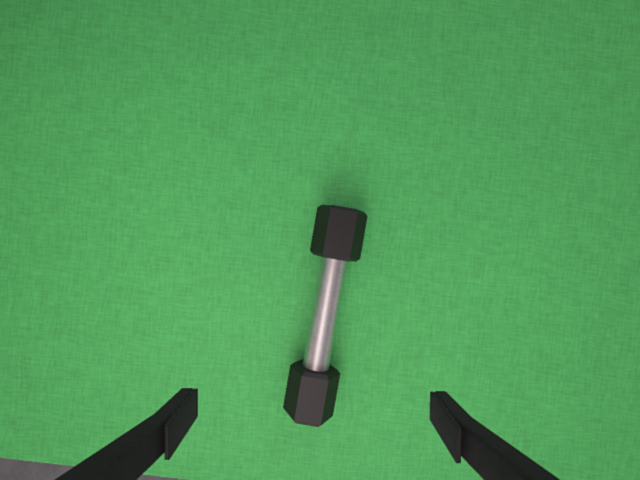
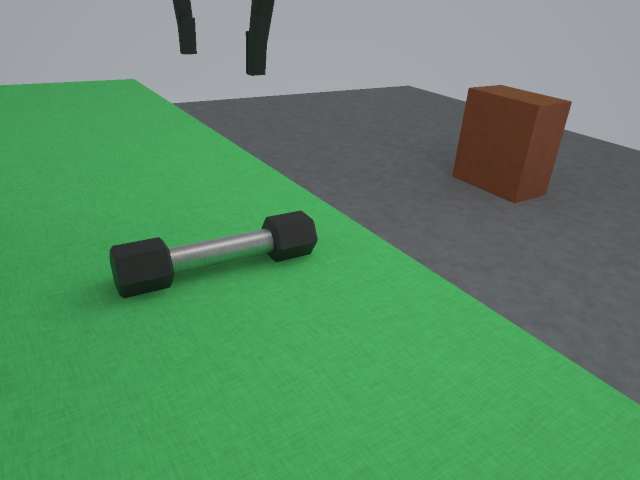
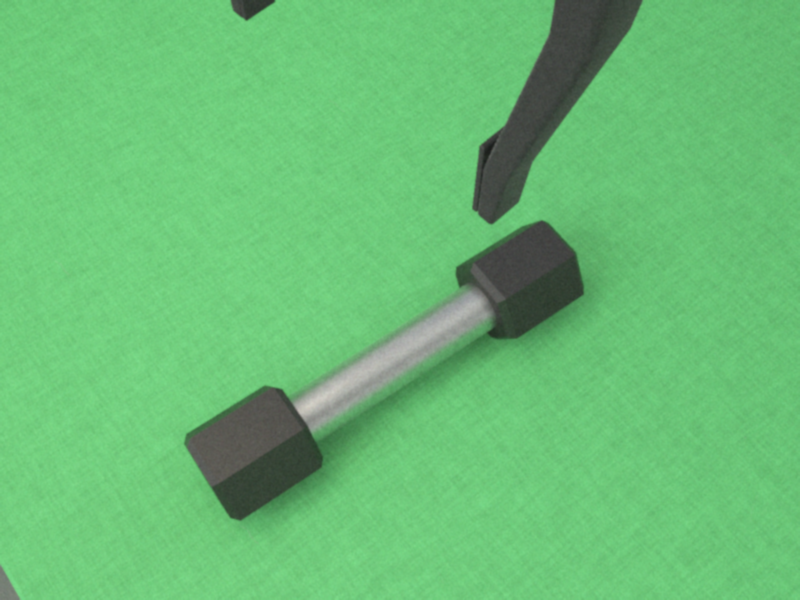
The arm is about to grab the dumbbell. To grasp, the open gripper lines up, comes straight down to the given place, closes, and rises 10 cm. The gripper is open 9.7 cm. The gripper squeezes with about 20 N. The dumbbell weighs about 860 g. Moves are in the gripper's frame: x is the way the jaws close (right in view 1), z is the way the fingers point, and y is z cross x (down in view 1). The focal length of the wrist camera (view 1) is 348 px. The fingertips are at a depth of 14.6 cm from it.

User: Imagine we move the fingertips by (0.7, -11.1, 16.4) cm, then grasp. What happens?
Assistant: The fingers miss it, and close on air.
